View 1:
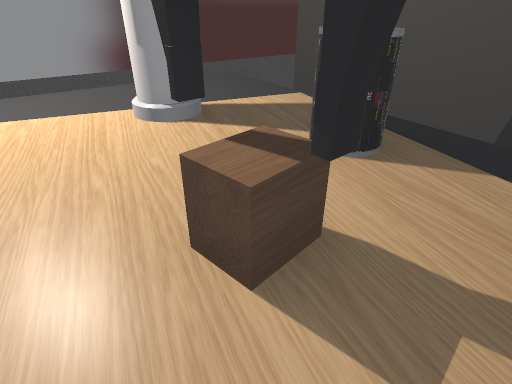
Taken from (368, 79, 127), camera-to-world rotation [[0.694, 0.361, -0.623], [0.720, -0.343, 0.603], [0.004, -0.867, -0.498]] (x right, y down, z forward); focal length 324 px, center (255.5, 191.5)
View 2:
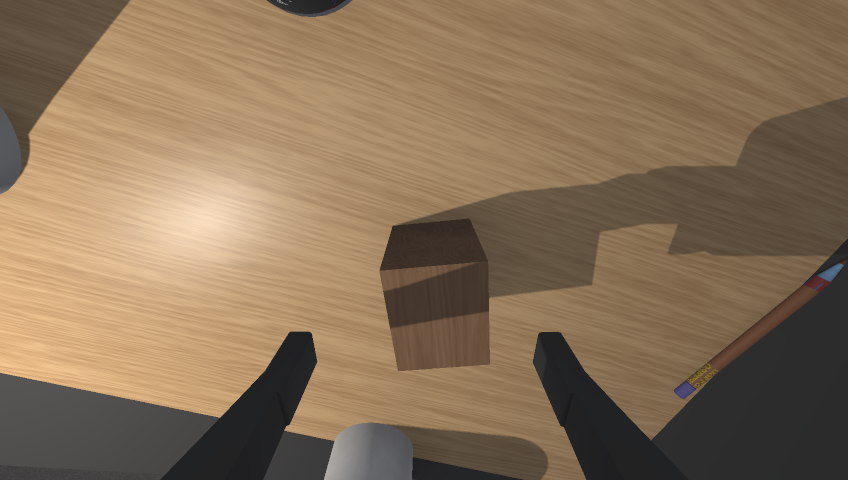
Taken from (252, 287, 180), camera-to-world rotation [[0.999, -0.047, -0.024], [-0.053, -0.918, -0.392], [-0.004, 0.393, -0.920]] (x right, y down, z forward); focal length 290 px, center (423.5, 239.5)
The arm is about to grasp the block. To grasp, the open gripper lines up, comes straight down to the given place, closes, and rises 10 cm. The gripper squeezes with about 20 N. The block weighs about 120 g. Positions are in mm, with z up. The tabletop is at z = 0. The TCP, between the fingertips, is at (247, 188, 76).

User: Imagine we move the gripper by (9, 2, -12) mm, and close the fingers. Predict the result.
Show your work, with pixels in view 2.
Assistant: Open fingertips: (340, 326) and (545, 326)
Their height above the table: 65 mm
Way in: clear.
Between the pads: nothing. They close 4 mm short of it.
Answer: The fingers miss it, and close on air.

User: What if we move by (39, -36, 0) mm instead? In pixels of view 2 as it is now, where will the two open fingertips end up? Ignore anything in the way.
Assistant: (405, 398) and (606, 399)

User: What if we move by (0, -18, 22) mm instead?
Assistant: (305, 419) and (548, 420)

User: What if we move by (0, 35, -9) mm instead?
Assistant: (306, 273) and (535, 273)

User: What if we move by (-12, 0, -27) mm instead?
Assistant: (311, 312) and (496, 312)
